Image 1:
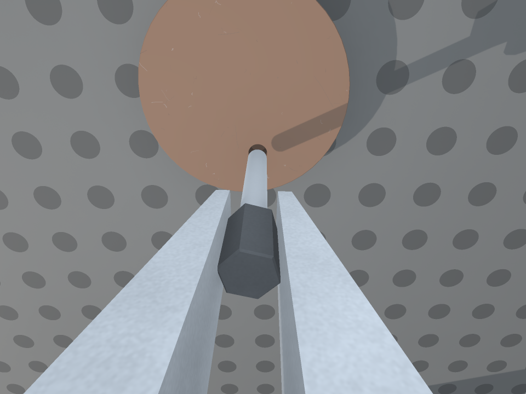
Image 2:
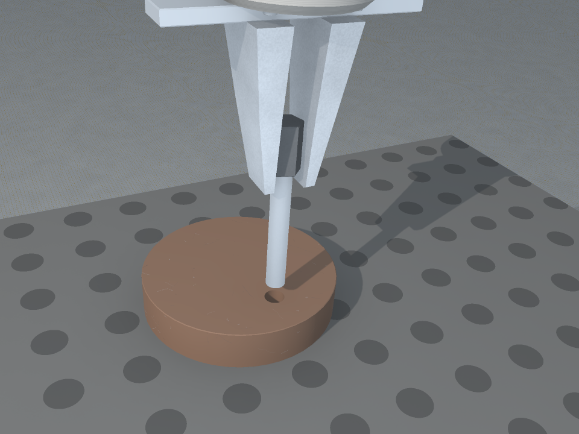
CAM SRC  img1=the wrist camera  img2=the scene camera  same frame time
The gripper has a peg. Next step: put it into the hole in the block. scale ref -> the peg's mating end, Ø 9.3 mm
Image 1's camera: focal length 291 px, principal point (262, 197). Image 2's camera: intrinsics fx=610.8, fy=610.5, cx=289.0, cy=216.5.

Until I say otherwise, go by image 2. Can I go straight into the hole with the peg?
Yes. It's lined up and straight, so push it straight in.
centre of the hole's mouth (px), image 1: (257, 153)
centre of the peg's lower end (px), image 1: (257, 158)
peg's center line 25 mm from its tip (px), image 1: (255, 178)
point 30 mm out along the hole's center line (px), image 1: (256, 175)
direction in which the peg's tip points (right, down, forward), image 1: [0.01, -0.45, 0.89]
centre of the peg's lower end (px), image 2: (275, 282)
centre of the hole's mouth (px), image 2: (274, 296)
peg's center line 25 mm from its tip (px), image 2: (277, 239)
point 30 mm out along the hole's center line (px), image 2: (277, 246)
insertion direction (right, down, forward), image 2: [-0.06, 0.84, 0.53]
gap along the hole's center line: 9 mm
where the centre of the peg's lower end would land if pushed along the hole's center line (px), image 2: (274, 296)
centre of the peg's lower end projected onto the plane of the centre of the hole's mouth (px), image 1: (257, 152)
